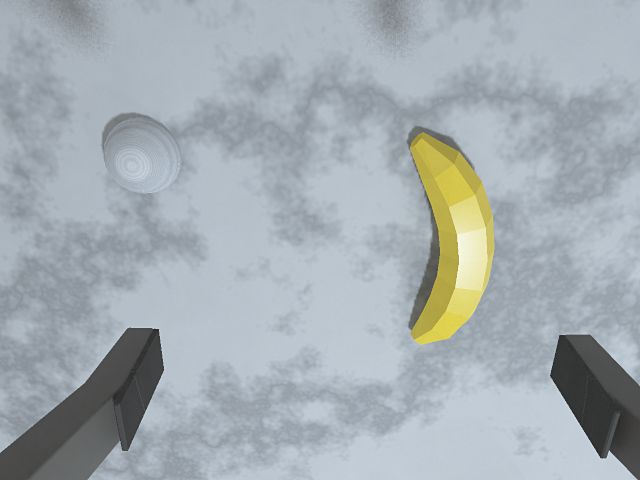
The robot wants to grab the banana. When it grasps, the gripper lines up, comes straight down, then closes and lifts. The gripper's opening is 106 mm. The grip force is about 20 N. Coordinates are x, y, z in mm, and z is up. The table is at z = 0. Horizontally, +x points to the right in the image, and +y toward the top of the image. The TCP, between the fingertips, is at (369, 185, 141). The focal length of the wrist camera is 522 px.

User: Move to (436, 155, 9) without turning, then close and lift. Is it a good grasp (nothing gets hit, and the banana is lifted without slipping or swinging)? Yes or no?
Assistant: Yes

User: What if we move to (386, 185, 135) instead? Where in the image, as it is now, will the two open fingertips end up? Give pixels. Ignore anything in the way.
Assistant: (228, 336) and (605, 341)
